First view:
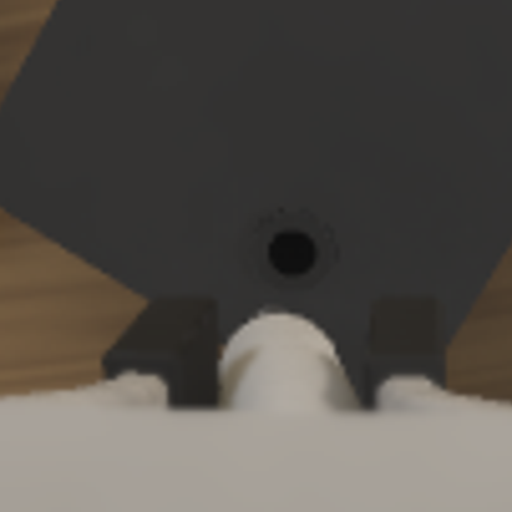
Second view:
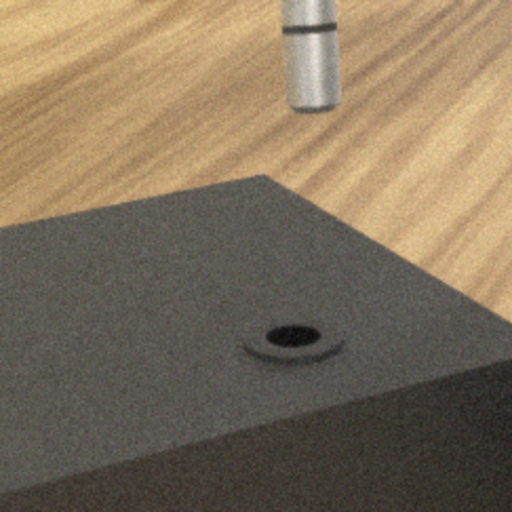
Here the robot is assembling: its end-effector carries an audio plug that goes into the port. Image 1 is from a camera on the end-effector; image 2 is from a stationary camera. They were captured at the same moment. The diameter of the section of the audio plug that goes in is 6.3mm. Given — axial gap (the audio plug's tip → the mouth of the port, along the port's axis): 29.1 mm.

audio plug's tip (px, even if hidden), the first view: (272, 331)
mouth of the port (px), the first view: (292, 253)
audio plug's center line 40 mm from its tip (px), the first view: (283, 389)
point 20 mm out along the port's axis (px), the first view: (276, 285)
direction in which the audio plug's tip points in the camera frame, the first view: [-0.14, 0.14, 0.98]
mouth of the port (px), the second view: (293, 336)
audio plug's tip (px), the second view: (314, 111)
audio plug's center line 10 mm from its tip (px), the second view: (309, 23)
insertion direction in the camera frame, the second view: [0.04, 0.87, 0.48]
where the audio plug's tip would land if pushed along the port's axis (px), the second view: (320, 340)
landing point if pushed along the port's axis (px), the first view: (295, 277)
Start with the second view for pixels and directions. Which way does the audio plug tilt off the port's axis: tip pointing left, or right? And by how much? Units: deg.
right, 2.3°
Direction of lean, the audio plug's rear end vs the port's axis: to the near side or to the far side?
far side
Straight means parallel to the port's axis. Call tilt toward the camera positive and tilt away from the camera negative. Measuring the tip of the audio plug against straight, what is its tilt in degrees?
+11.1°
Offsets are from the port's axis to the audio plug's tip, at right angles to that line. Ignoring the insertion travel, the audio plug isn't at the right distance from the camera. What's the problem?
It's too close to the camera.
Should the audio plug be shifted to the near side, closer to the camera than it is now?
No
